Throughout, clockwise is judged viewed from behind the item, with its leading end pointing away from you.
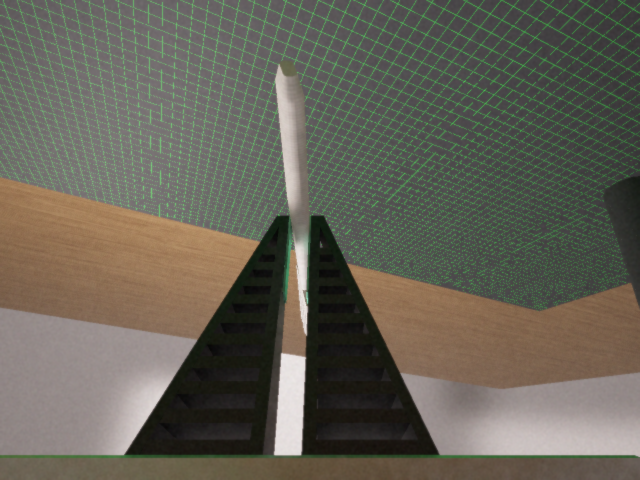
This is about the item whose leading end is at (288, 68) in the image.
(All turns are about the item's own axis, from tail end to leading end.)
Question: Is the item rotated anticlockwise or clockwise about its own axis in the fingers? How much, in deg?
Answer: 13° clockwise
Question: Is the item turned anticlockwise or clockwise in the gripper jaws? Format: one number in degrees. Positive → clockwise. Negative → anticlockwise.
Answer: +13
